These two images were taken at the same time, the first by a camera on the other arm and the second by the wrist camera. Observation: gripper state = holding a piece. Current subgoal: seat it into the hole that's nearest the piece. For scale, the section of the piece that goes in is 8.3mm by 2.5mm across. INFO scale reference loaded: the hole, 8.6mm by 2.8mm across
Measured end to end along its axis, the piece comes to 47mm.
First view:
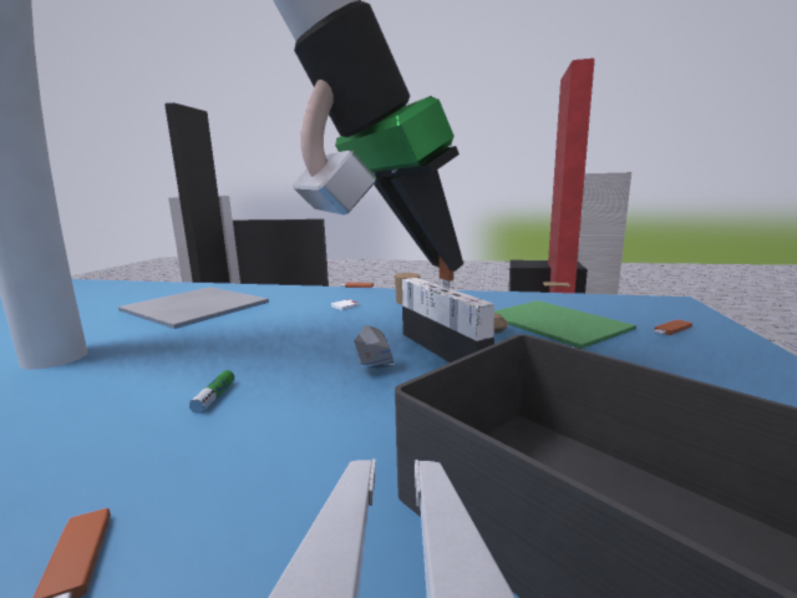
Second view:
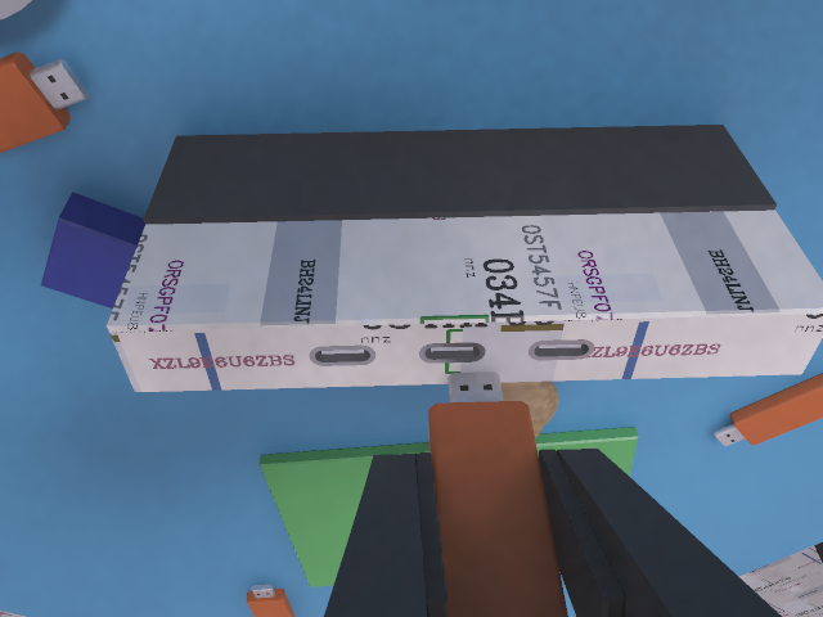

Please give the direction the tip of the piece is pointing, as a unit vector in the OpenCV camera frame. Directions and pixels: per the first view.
[0.03, 0.97, 0.26]

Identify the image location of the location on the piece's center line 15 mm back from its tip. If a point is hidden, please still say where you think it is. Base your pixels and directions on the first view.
x=446, y=269

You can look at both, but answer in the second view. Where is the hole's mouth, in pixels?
x=452, y=352

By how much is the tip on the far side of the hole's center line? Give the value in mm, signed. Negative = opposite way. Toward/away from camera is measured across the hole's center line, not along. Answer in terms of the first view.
5.3

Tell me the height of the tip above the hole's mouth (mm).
1.3 mm

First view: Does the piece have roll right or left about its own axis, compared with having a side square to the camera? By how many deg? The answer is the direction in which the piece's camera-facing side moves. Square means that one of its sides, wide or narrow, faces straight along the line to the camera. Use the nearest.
Hard to tell from this view: probably between 10° left and 47° right. I'd look again from closer, or from another side.

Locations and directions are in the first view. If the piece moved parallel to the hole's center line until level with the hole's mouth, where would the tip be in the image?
x=446, y=289

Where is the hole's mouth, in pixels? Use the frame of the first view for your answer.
x=444, y=290

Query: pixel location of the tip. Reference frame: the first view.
x=446, y=287

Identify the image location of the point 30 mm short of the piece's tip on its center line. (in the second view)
x=495, y=554

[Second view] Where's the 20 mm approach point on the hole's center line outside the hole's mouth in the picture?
x=462, y=461

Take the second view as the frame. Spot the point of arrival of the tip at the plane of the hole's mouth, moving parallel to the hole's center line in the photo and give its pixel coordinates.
x=472, y=370

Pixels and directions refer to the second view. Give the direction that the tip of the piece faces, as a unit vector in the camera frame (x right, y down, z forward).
[-0.03, -0.70, 0.72]

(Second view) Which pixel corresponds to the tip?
x=473, y=376

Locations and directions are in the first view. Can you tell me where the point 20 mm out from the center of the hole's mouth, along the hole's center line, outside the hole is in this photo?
x=444, y=266

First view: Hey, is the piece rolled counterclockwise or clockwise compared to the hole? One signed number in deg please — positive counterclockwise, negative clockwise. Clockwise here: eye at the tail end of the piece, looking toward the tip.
0

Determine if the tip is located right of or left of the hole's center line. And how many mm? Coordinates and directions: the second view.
right, 2.9 mm
